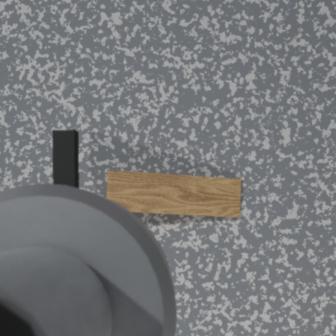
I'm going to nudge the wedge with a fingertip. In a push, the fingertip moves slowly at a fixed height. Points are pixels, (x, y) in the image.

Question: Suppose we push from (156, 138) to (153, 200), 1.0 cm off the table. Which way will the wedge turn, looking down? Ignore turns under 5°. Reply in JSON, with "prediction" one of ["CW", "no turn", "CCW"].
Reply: {"prediction": "CCW"}
